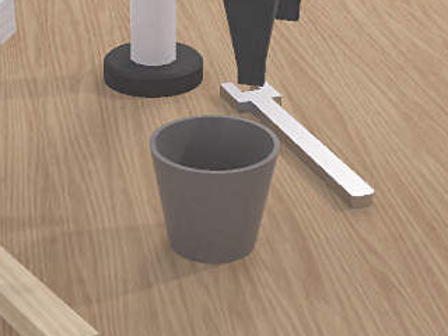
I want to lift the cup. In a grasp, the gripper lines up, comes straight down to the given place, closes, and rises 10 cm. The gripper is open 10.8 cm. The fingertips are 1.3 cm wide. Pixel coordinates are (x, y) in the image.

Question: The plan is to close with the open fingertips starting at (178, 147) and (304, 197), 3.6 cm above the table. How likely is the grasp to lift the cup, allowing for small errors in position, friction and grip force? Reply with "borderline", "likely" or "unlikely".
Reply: unlikely
